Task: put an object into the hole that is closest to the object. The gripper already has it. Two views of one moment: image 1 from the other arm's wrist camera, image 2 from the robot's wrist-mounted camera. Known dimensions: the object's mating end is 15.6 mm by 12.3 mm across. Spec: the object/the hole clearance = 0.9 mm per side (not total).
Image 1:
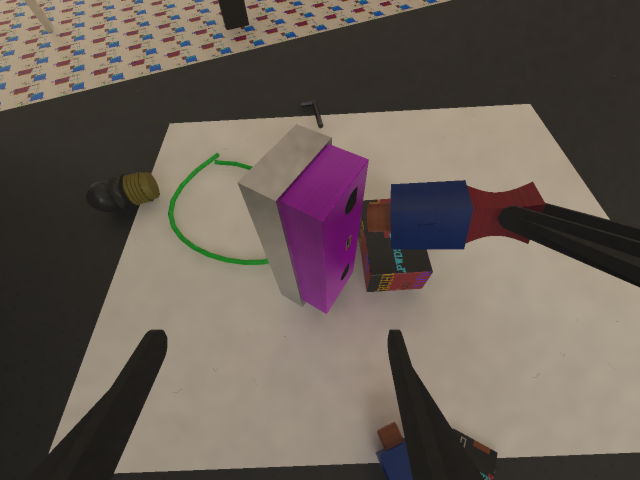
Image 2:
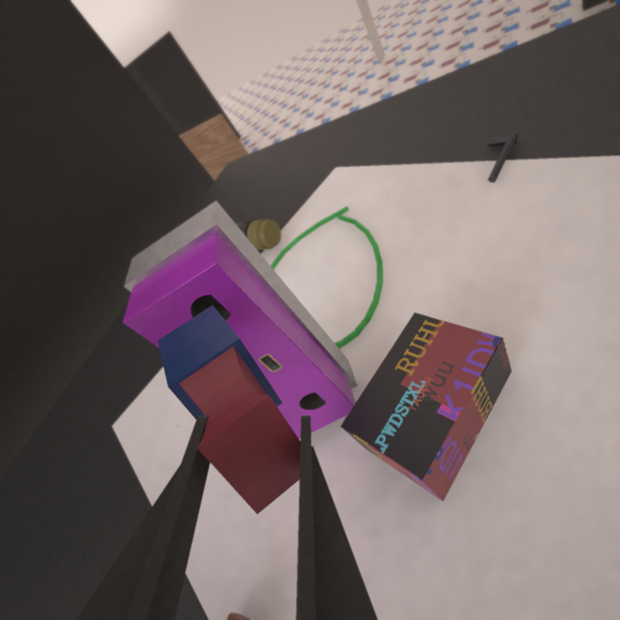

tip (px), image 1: x=368, y=217
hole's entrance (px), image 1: x=352, y=200
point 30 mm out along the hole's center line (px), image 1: x=401, y=222
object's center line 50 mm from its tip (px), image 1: x=467, y=215
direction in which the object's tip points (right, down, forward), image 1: [-0.97, 0.01, 0.25]
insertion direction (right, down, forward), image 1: [-0.85, -0.43, 0.30]
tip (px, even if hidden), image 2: x=200, y=339
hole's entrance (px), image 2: x=211, y=310
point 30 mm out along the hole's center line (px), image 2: x=211, y=362
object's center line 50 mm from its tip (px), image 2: x=231, y=397
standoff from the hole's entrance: 13.3 mm
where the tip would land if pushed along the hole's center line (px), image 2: x=201, y=317
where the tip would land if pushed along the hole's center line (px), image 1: x=347, y=208
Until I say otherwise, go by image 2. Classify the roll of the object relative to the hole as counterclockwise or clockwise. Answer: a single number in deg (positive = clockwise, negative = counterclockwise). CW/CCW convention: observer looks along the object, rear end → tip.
10
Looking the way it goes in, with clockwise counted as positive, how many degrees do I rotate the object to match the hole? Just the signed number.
-10
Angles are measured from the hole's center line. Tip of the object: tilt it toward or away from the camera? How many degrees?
Toward, 24°
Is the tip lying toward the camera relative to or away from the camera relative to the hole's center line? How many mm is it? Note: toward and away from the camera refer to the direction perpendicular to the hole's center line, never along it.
away, 4.3 mm
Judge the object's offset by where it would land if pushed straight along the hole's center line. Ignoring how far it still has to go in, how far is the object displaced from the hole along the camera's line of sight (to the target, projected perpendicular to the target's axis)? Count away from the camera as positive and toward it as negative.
+4.3 mm
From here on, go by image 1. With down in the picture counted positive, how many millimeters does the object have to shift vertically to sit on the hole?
-5.1 mm
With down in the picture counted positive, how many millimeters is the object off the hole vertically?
5.1 mm
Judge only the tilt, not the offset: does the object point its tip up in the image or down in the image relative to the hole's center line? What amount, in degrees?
down, 26°
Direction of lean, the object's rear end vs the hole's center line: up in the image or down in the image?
up
